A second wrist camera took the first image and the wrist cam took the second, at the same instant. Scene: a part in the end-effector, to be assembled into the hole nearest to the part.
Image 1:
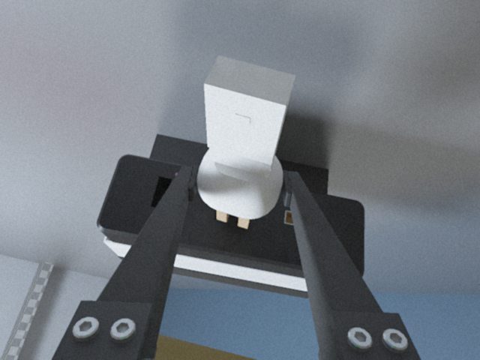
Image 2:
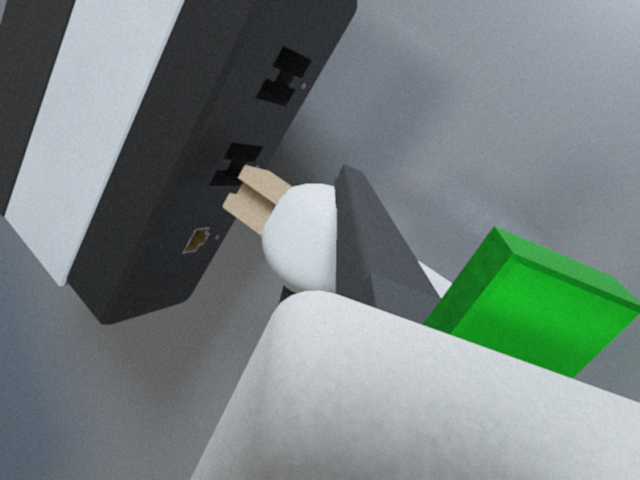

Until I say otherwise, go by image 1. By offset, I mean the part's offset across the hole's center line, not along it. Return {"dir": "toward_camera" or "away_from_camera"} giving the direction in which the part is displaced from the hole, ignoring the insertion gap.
{"dir": "toward_camera"}

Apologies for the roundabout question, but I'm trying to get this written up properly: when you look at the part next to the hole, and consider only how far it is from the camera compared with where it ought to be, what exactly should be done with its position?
Move it farther from the camera

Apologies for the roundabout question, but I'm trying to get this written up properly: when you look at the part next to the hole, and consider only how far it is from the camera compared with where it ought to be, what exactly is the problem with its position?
It's too close to the camera

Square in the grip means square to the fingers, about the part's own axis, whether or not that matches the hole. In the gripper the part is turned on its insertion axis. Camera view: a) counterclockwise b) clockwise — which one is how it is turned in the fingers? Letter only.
b

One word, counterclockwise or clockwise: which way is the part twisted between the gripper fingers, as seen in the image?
clockwise

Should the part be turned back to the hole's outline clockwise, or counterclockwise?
counterclockwise

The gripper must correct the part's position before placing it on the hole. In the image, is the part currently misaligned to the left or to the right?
To the right

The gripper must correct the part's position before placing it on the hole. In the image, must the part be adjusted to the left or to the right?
To the left

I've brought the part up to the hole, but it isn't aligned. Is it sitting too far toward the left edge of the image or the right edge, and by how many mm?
The right edge, 2.1 mm

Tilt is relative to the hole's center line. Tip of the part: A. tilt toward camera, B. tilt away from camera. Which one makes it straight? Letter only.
B

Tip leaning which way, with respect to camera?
Toward the camera.

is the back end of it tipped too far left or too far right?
left

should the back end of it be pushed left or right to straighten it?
right

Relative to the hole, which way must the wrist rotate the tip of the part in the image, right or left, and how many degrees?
Left, 6 degrees
